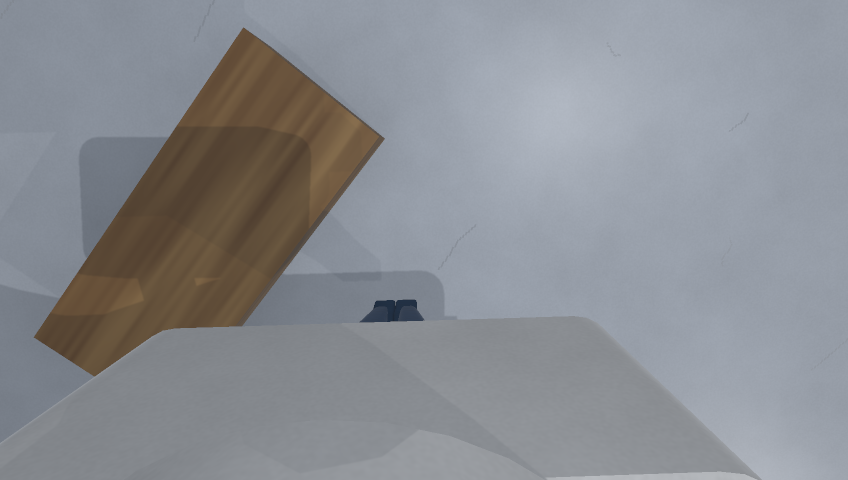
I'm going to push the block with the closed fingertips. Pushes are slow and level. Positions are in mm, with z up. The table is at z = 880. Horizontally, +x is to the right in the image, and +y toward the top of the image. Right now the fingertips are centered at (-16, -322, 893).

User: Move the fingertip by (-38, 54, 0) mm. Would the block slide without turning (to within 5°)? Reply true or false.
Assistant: false

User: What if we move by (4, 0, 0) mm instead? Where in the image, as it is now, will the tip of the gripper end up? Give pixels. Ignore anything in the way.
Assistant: (407, 310)
